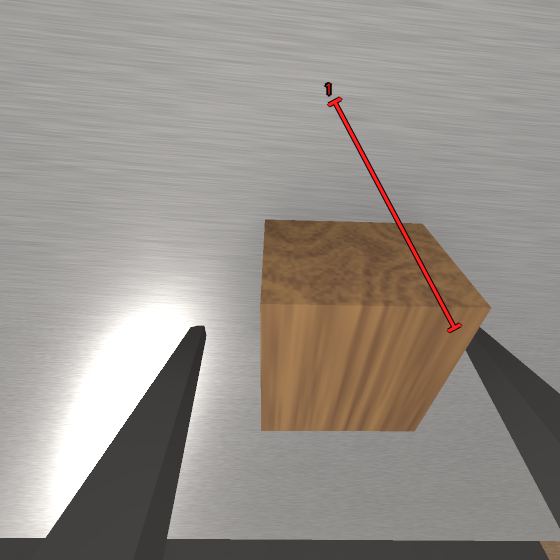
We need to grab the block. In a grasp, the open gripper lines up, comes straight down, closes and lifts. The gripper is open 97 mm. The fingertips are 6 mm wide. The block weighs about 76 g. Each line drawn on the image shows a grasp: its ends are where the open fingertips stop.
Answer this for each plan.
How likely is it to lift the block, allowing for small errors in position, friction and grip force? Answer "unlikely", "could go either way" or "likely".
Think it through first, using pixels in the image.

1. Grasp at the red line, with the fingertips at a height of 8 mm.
Open fingertips: (334, 101) and (454, 327)
Way in: clear.
The fingers overlap it by 33 mm from their tips.
They meet a corner or a slope.
That's too steep for friction to hold.
Answer: unlikely
